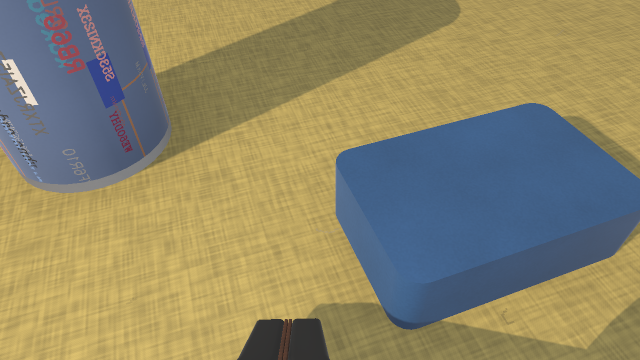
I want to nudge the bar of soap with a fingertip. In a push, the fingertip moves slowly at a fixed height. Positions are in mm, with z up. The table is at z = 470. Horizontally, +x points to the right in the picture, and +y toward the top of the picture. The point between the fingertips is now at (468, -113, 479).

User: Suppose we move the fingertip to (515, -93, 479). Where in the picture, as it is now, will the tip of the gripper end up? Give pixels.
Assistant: (443, 275)

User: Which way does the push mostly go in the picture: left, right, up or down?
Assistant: right

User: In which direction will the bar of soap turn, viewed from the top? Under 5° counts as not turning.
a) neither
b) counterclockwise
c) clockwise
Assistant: b
